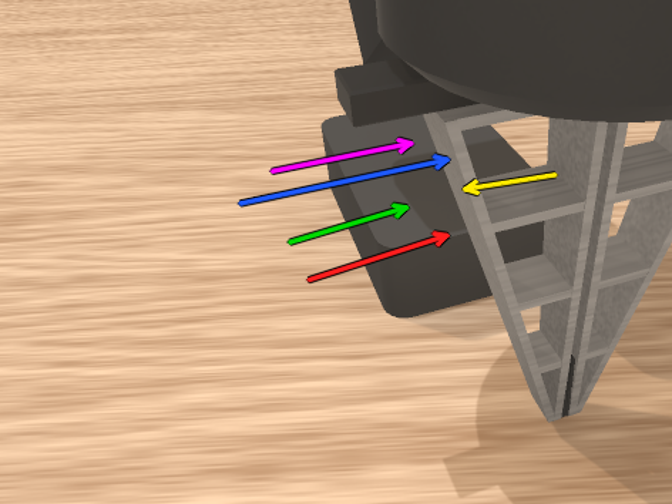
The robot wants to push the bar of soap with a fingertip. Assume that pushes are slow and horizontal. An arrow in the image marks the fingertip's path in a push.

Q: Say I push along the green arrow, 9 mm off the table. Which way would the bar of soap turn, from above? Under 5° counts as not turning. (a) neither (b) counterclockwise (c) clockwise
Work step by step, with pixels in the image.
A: The push goes from [290, 242] to [406, 207].
In the image, it goes mostly right.
The center of mass is at [430, 191]. Projected to the push's height, it's at [430, 201].
The push's line passes through the center of mass.
Pushing right, through the center of mass, slides it with almost no turn.
Answer: a
